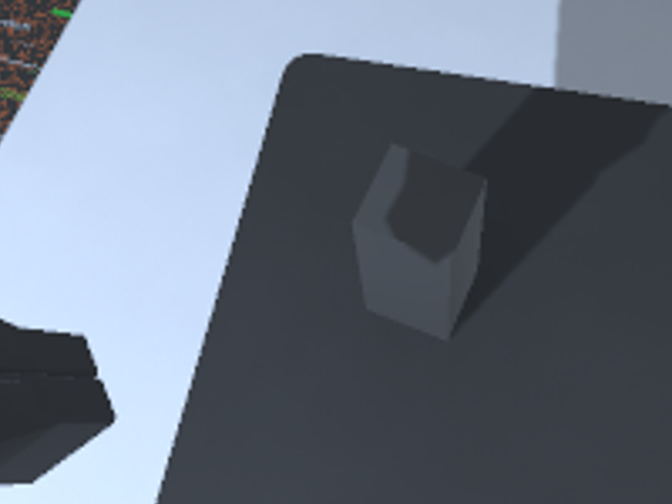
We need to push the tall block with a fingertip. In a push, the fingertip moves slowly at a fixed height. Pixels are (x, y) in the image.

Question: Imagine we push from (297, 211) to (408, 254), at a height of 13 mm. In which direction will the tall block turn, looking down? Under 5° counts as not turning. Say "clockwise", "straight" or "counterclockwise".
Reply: clockwise
